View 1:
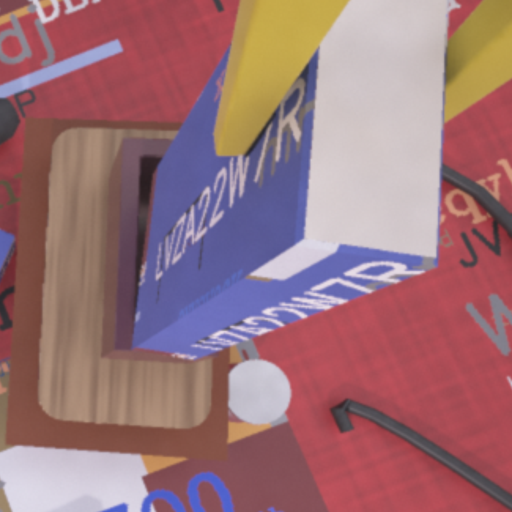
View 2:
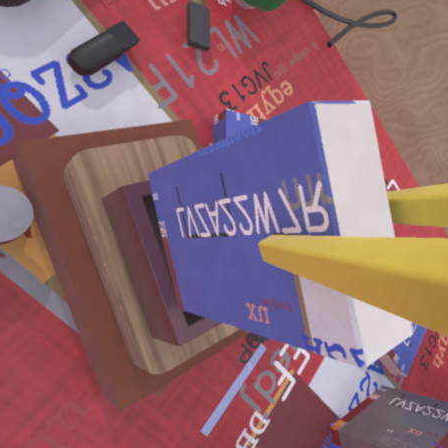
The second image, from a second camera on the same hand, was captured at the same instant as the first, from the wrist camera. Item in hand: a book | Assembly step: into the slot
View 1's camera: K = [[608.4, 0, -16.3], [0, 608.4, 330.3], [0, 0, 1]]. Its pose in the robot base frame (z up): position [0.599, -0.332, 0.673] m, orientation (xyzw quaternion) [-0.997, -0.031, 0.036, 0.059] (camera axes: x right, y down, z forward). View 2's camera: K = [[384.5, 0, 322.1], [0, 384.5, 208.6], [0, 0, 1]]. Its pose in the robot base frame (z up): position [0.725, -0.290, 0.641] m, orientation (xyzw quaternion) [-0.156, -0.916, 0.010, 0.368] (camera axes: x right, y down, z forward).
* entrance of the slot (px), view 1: (169, 243)
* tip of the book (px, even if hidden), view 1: (172, 265)
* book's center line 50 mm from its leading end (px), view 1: (223, 215)
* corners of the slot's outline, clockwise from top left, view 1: (141, 155), (203, 158), (198, 335), (134, 331)
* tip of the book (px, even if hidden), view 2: (184, 236)
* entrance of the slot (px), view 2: (187, 254)
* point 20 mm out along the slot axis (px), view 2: (205, 251)
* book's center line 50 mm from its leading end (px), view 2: (234, 234)
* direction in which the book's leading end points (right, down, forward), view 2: [-0.66, 0.07, 0.75]
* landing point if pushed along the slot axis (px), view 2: (181, 237)
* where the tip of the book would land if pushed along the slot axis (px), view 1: (169, 267)

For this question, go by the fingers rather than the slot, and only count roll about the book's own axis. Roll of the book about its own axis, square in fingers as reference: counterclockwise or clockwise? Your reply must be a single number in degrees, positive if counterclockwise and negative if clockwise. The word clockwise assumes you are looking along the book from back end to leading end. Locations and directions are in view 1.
-10

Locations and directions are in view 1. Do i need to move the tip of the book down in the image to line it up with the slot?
no

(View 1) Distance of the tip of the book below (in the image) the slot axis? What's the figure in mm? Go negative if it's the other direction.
8.9

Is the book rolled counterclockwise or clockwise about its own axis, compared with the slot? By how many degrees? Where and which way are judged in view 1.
clockwise, 5°

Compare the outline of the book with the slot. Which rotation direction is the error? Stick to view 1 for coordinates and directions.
Clockwise

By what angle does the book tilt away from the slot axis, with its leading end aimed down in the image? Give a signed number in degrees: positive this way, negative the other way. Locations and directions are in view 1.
3

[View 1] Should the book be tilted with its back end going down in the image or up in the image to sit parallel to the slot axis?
down

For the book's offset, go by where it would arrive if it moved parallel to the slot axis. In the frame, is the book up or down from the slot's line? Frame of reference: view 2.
It's up from the line in the frame.

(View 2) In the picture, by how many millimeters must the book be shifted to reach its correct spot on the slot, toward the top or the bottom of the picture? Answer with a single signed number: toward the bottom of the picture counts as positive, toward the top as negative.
+8.7 mm

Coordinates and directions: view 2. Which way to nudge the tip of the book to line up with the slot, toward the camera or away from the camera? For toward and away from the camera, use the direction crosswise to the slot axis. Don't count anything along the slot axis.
away

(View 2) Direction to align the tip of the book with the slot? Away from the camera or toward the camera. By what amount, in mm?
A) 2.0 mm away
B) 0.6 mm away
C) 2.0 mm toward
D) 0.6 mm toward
A
